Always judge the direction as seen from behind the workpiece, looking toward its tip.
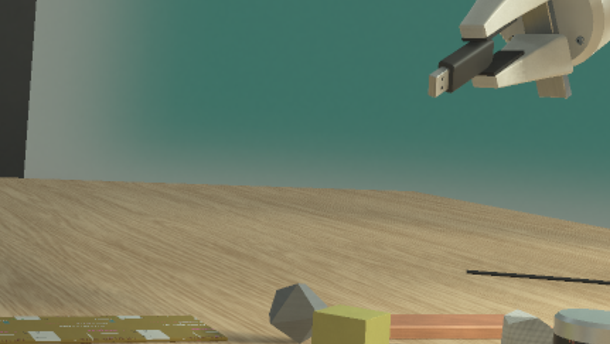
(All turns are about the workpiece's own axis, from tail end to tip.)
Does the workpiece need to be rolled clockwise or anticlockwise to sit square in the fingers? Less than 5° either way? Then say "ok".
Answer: Clockwise
